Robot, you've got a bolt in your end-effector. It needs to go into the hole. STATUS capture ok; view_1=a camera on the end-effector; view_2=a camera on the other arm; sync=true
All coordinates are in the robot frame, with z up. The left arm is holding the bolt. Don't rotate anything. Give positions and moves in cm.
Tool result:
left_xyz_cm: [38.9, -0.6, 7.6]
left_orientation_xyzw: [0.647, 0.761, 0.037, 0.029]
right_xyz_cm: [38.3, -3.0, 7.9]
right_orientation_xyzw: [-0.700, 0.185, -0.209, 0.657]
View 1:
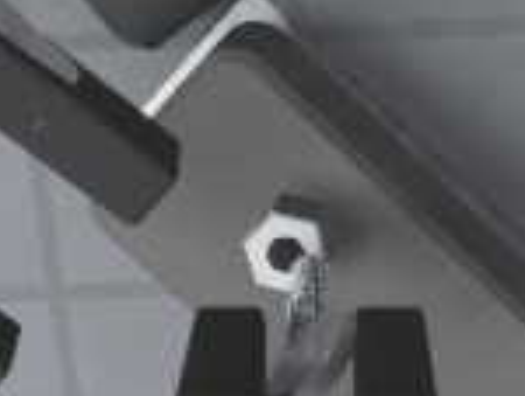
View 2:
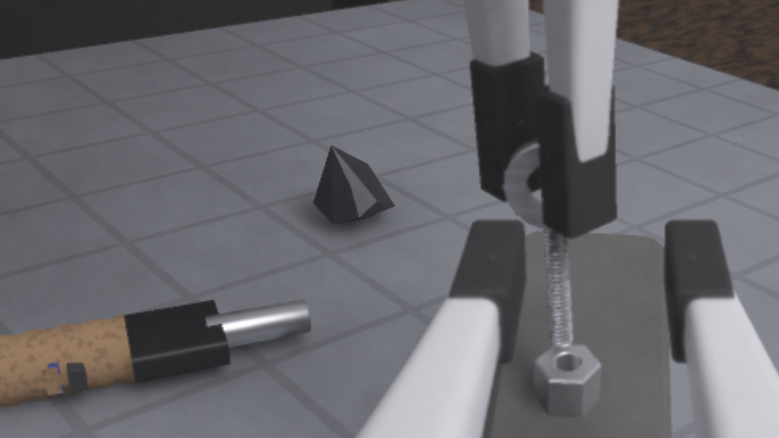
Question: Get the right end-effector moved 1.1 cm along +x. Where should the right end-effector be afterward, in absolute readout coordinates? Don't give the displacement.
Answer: [39.4, -3.0, 7.9]
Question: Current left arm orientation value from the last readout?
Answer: [0.647, 0.761, 0.037, 0.029]
